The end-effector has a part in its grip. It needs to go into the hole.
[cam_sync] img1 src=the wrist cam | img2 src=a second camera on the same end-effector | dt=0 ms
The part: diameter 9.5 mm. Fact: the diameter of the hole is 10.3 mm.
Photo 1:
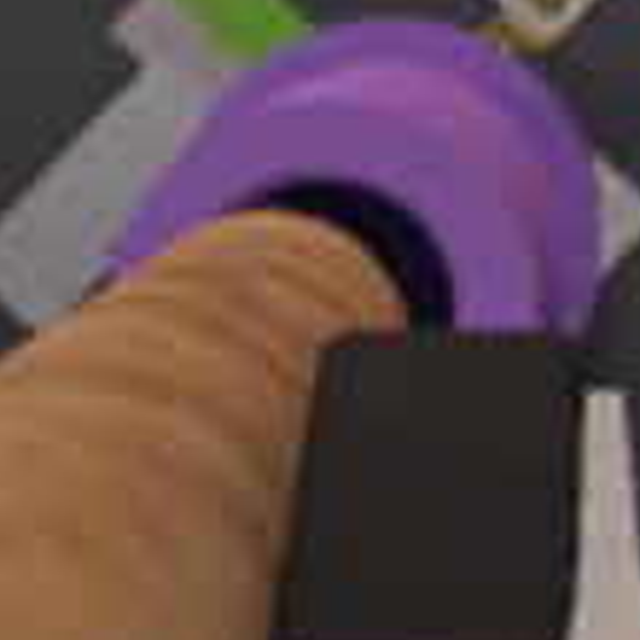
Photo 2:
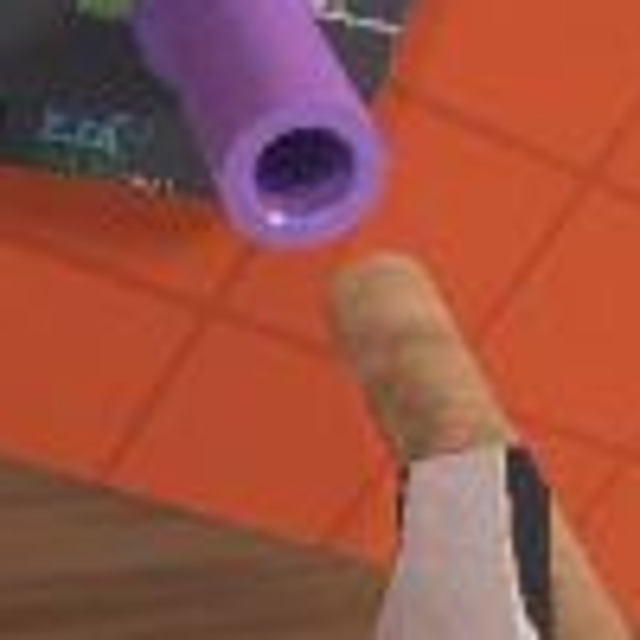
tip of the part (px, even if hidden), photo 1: (266, 356)
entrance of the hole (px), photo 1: (321, 314)
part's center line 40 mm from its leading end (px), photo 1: (78, 569)
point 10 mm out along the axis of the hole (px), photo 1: (296, 344)
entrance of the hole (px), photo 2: (304, 176)
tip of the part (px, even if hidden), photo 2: (373, 293)
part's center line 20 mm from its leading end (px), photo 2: (448, 438)
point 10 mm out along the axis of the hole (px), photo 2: (332, 233)
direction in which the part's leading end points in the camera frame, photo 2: [-0.35, -0.50, 0.79]
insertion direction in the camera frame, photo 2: [-0.35, -0.50, 0.79]
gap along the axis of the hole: 20 mm
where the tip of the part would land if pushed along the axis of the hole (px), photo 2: (311, 172)
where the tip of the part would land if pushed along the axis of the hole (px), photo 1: (321, 293)

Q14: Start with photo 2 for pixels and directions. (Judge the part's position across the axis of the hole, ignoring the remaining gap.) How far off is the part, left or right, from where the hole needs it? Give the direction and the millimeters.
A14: 1 mm right

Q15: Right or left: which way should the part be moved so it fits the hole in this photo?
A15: left

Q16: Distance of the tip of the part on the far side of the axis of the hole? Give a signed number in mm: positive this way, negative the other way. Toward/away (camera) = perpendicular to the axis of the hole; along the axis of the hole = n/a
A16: 0

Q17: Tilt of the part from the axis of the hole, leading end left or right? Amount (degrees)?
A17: 0°
